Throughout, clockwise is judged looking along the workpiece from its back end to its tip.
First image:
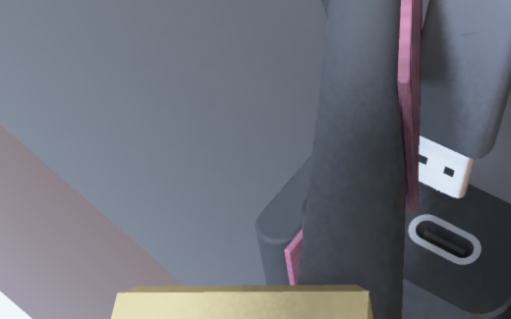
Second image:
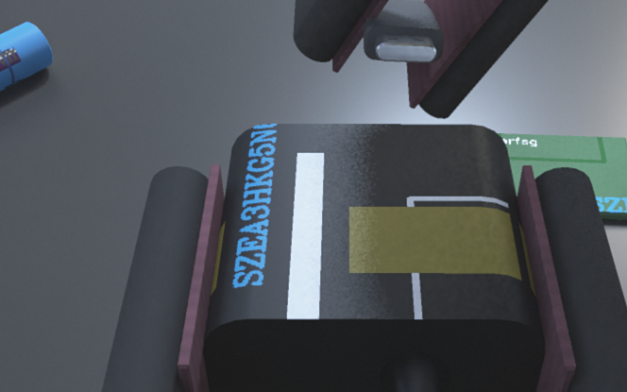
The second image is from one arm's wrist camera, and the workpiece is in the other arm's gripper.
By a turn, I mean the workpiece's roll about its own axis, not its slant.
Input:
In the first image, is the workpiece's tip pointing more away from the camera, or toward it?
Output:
away

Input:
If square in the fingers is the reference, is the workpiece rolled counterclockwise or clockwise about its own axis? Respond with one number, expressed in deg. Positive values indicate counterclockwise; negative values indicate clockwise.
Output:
-25
